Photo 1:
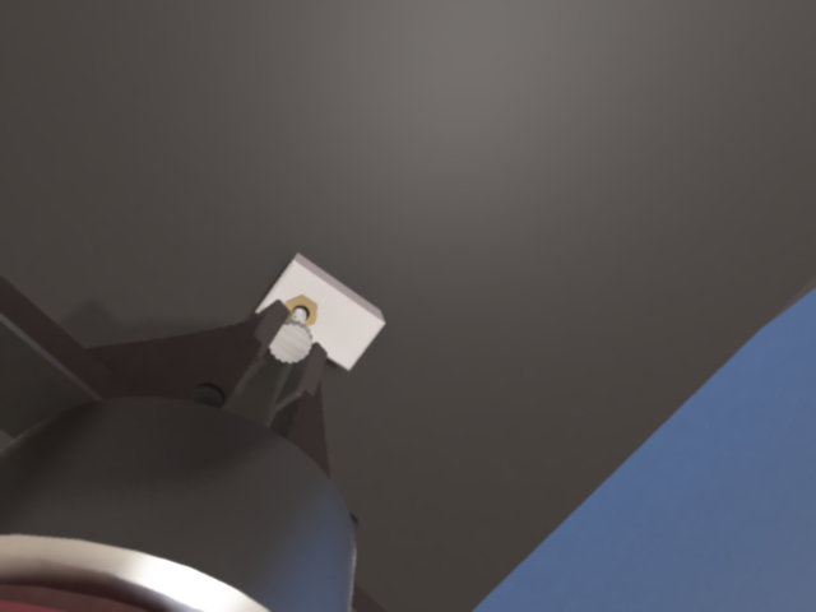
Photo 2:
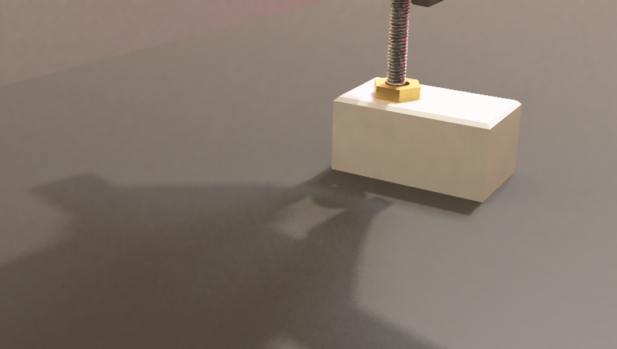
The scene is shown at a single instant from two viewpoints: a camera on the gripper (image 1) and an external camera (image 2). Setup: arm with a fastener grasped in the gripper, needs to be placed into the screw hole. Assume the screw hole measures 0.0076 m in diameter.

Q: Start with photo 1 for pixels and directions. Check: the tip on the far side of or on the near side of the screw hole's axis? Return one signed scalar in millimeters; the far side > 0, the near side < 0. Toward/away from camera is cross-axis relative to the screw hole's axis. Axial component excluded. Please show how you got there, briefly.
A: Photo 1: tip at (299, 314), screw hole at (300, 313)
Photo 2: tip at (395, 82), screw hole at (397, 83)
Let g be the gap along the axis, d the offset away from photo 1's camera, and s the offset to the right in photo 1
s ≈ -0.4 mm
In photo 1 it looks 0.6 mm out along the axis: 0.29 g + 0.96 d = 0.6
In photo 2 it looks 0.0 mm out along the axis: 0.96 g - 0.27 d - 0.03 s = 0.0
Solving: g = 0.2 mm, d = 0.6 mm
Answer: 0.6
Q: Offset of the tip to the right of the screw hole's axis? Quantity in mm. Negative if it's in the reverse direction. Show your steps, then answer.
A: Tip at (299, 314), screw hole at (300, 313)
Gap along the axis ≈ 0.1 mm
Pushed straight in, it lands at (299, 314)
Its miss has a component of 1.0 px left
Scale that way ≈ 2.39 px/mm
Offset = 1.0 / 2.39 = 0.4 mm
Answer: -0.4
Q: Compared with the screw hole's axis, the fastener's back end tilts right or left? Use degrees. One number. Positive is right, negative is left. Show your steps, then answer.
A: Tip at (299, 314)
30 mm back along its center line: (292, 337)
If it were straight, that would be at (292, 337)
The difference has a component of 0.0 px right
At about 2.87 px/mm, that's 0.0 / 2.87 = 0.0 mm
Its back end leans asin(0.0 / 30) = 0° that way
Answer: 0
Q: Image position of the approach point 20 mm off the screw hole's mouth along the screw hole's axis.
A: (296, 327)
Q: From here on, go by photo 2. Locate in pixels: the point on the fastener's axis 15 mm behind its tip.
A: (398, 34)
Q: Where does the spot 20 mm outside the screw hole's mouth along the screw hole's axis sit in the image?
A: (401, 18)
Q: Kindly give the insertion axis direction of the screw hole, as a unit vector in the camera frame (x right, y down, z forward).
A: [-0.02, 0.93, 0.37]
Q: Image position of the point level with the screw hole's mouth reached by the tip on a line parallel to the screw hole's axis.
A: (395, 83)
